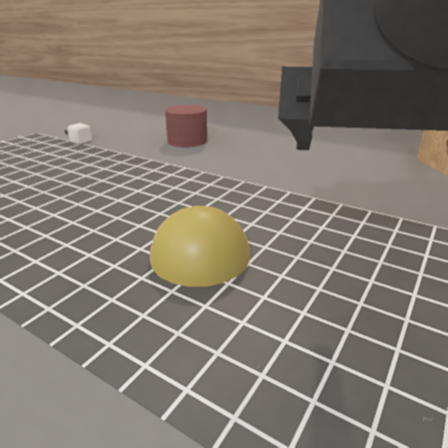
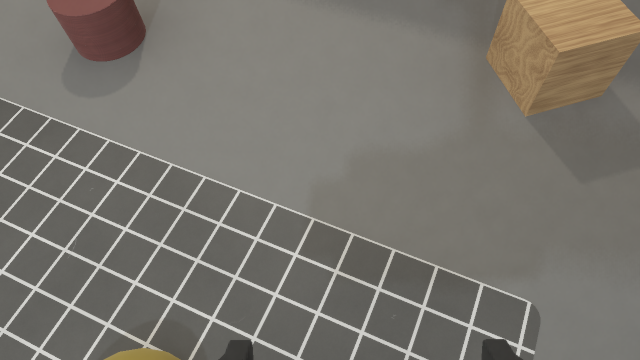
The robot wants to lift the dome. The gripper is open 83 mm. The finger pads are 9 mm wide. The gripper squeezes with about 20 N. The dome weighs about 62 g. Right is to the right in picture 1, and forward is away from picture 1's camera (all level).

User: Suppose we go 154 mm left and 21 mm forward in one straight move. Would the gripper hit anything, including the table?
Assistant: No
